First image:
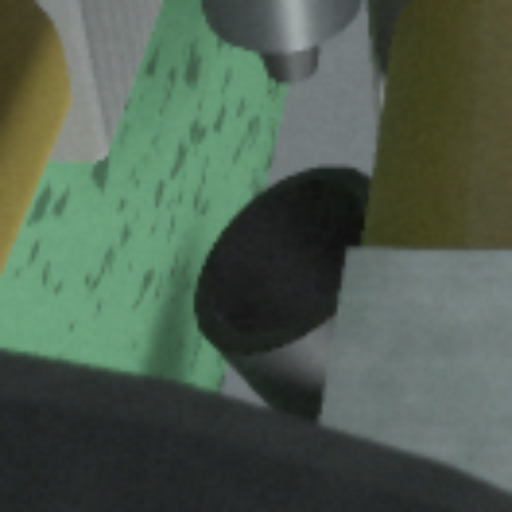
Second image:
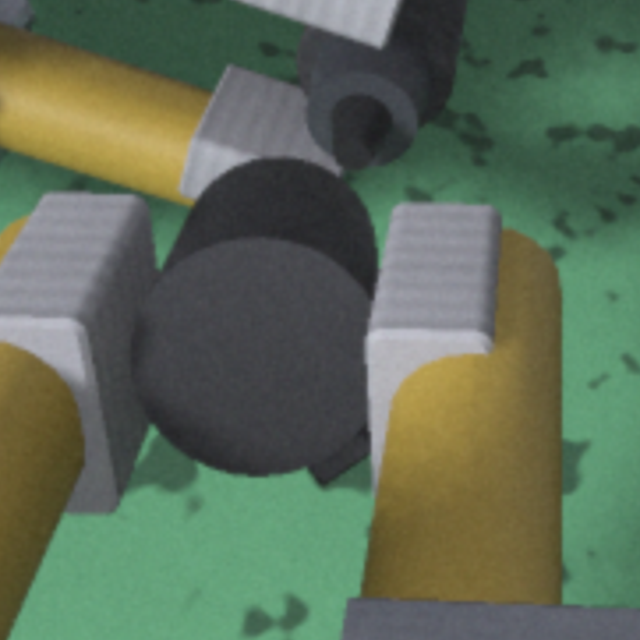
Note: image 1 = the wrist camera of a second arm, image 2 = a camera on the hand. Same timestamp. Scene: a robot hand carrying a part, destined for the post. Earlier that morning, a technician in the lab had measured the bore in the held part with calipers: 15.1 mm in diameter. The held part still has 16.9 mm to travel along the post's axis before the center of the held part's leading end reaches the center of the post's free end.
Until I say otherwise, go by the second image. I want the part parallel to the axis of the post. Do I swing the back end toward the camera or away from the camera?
away
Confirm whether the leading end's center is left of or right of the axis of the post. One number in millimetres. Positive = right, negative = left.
-4
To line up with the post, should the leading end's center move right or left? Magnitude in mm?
right, 4 mm
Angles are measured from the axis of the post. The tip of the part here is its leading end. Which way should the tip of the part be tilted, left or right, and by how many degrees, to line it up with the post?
Right, 2 degrees
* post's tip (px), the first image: x=291, y=66
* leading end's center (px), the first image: x=287, y=252
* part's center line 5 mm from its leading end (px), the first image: x=317, y=288
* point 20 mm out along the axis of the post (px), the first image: x=312, y=239
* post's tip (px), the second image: x=352, y=155
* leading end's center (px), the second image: x=280, y=250
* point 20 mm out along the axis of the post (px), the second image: x=320, y=274
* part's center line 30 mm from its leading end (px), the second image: x=260, y=355
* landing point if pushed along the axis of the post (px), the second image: x=311, y=152
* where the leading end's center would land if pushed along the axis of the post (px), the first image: x=267, y=103
